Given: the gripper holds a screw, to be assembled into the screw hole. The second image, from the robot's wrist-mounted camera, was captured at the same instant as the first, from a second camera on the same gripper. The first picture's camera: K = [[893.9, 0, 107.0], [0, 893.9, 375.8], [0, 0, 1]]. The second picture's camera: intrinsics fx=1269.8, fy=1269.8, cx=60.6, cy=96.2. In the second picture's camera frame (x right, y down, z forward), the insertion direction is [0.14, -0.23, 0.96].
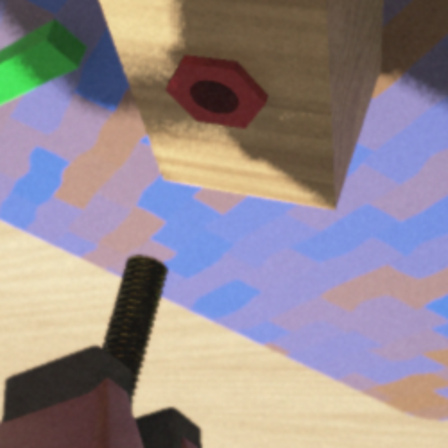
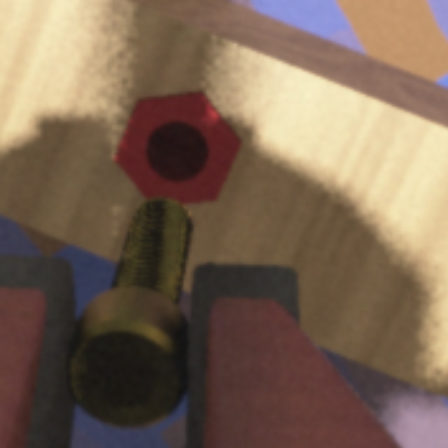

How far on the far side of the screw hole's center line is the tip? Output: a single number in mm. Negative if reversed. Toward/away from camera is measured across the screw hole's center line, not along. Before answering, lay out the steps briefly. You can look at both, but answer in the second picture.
The second picture: tip at (162, 224), screw hole at (177, 151)
The first picture: tip at (147, 264), screw hole at (214, 97)
Let g be the gap along the axis, d the offset away from the second picture's camera, and s the offset to the right in the second picture
s ≈ -0.1 mm
In the second picture it looks 7.0 mm out along the axis: 0.28 g + 0.96 d = 7.0
In the first picture it looks 22.7 mm out along the axis: 0.83 g - 0.3 d - 0.47 s = 22.7
Solving: g = 27.1 mm, d = -0.6 mm
Answer: -0.6
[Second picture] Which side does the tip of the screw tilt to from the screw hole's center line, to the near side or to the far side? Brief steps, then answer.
Tip at (162, 224)
20 mm back along its center line: (137, 325)
If it were straight, that would be at (146, 307)
The difference has a component of 19.7 px to the far side
At about 11.61 px/mm, that's 19.7 / 11.61 = 1.7 mm
Its rear end leans asin(1.7 / 20) = 5° that way, so its tip points to the near side
Answer: Near side
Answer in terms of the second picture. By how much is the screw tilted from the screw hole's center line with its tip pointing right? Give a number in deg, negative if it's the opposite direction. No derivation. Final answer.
1
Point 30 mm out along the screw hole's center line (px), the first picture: (143, 284)
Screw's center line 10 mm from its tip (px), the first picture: (128, 333)
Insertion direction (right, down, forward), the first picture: [0.34, -0.90, 0.26]
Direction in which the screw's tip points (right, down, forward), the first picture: [0.26, -0.92, 0.29]
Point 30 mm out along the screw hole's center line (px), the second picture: (160, 241)
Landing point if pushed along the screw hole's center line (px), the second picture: (177, 146)
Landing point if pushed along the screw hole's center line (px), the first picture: (210, 97)
